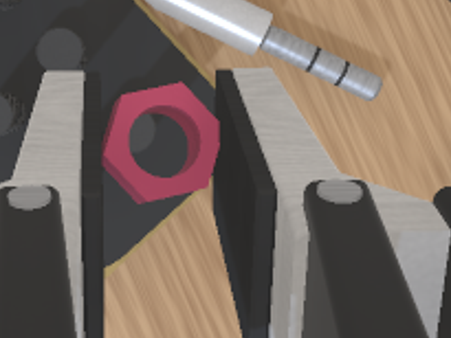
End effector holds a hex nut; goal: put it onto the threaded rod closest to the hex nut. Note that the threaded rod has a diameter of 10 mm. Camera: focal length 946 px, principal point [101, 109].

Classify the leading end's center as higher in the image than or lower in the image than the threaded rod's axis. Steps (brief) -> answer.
Leading end at [154, 147], threaded rod at [132, 129]
Gap along the axis ≈ 48.6 mm
Pushed straight on, it lands at [142, 137]
Its miss has a component of 8.1 px down in the image
Scale that way ≈ 4.83 px/mm
Offset = 8.1 / 4.83 = 1.7 mm
So: Lower

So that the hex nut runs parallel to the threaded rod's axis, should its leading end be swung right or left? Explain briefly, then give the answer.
Leading end at [154, 147]
10 mm back along its center line: [166, 139]
If it were straight, that would be at [158, 150]
The difference has a component of 8.6 px right
At about 6.91 px/mm, that's 8.6 / 6.91 = 1.2 mm
Its back end leans asin(1.2 / 10) = 7° that way, so its leading end points left
So: Right

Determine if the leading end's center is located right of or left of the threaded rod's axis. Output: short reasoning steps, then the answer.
Leading end at [154, 147], threaded rod at [132, 129]
Gap along the axis ≈ 48.6 mm
Pushed straight on, it lands at [142, 137]
Its miss has a component of 9.4 px right
Scale that way ≈ 4.84 px/mm
Offset = 9.4 / 4.84 = 1.9 mm
So: Right

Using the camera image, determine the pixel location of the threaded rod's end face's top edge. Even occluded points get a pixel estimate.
[132, 106]

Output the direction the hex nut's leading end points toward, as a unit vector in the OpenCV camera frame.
[-0.12, 0.15, 0.98]
